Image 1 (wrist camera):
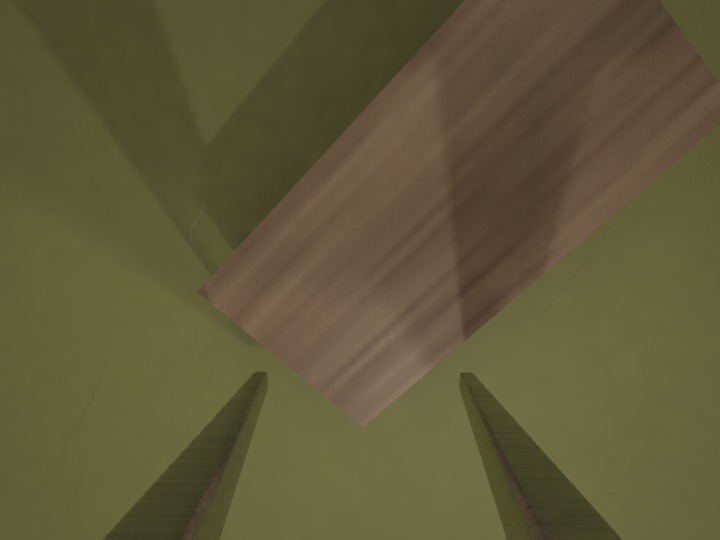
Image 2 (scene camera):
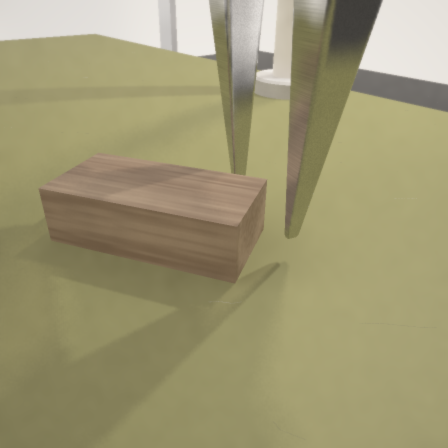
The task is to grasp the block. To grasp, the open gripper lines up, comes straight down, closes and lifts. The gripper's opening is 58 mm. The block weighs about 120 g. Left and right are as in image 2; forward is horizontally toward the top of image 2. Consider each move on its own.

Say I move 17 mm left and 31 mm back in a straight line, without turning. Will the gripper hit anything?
Yes.

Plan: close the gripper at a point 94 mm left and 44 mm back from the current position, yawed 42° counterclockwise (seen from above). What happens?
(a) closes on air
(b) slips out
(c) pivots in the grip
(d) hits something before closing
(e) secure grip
a

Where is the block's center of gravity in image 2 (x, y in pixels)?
(158, 210)
